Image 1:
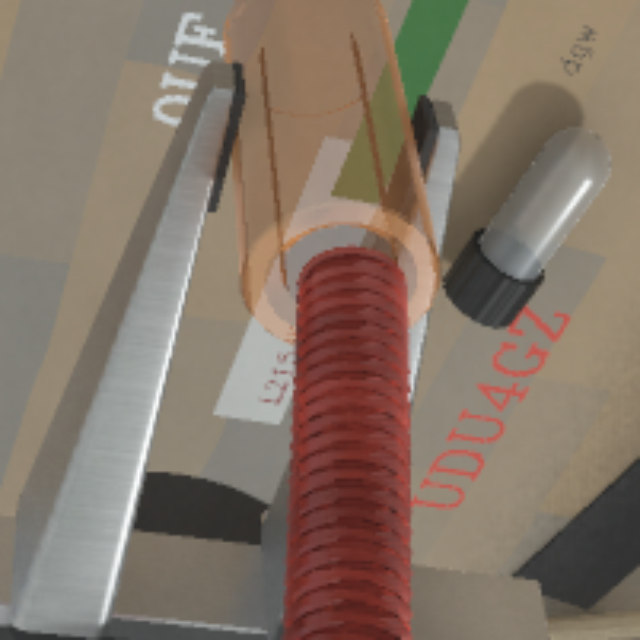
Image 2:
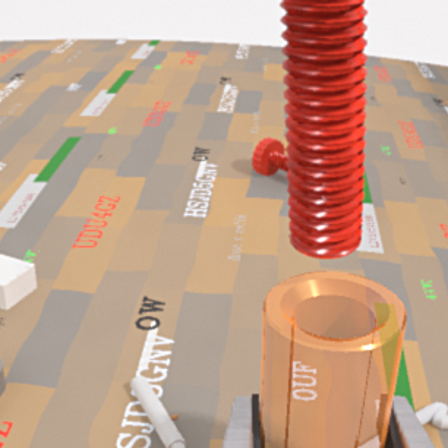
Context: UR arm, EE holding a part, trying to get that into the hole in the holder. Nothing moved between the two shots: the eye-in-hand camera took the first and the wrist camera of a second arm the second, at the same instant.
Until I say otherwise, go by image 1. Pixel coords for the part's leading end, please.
[352, 281]

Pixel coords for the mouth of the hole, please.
[341, 281]

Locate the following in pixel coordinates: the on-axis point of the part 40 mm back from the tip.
[347, 592]

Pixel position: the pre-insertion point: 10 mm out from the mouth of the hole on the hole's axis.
[349, 341]

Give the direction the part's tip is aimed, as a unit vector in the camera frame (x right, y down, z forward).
[0.10, -0.86, 0.50]

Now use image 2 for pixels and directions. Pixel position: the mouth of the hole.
[335, 306]

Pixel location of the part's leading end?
[325, 240]

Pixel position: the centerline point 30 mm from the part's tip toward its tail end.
[324, 63]

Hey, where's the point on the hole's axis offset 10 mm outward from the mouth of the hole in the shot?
[340, 251]

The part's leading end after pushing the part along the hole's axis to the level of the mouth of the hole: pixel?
[322, 283]

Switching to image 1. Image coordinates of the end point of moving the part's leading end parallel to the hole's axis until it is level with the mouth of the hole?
[345, 233]

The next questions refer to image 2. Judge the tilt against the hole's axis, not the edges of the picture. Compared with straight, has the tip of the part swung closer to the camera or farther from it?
farther

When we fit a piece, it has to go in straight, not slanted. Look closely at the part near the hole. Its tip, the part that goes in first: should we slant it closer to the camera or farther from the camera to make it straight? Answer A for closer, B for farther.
A

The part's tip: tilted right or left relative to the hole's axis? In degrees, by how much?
right, 3°

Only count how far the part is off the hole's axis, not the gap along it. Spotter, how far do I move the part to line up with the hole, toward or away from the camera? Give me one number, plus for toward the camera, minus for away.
+6.7 mm

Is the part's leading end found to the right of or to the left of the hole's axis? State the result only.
left

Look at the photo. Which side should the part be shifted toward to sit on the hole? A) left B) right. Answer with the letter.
B

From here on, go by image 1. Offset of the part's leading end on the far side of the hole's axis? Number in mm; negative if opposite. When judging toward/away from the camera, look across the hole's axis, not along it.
-7.1

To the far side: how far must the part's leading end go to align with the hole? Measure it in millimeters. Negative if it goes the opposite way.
7.1

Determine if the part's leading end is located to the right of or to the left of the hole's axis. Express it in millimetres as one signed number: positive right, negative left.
1.2
